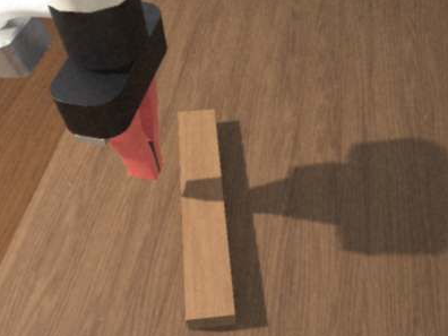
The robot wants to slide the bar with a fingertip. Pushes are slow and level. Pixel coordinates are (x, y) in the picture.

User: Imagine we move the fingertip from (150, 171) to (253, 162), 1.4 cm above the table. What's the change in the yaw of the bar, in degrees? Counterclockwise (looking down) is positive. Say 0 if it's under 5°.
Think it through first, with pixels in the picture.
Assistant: In the picture, it goes mostly right.
The center of mass is at (203, 205).
The push's line passes above the center of mass.
Pushing right, above the center of mass, turns it clockwise.
Answer: -38
